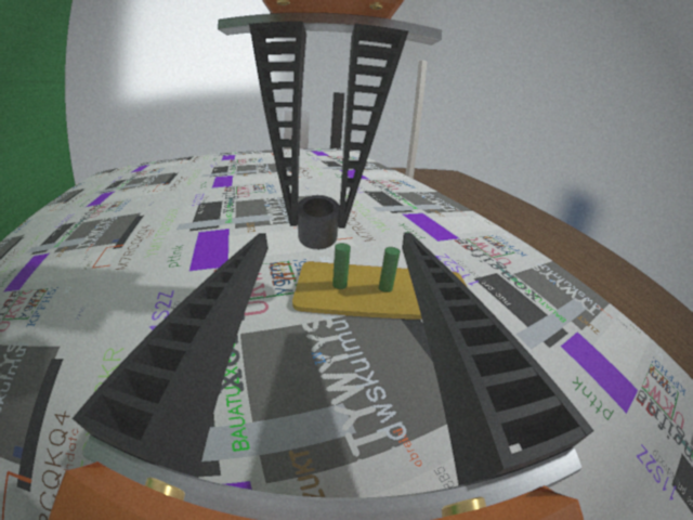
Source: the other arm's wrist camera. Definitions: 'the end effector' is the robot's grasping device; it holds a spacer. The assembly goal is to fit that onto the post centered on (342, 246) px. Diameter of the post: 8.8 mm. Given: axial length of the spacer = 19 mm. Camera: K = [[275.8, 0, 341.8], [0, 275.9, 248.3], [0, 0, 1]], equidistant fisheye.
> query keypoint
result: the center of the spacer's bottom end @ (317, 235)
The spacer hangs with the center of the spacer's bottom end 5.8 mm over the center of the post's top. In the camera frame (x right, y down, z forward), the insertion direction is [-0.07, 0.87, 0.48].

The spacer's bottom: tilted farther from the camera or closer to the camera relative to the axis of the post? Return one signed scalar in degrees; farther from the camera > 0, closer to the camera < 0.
18
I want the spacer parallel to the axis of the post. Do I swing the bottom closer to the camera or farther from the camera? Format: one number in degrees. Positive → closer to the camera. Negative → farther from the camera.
18
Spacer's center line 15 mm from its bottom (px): (318, 213)
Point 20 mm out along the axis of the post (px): (345, 211)
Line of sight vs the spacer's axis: 46 deg
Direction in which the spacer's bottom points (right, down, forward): [-0.08, 0.69, 0.72]
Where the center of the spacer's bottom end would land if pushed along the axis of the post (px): (317, 245)
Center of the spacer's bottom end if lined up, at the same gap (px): (343, 236)
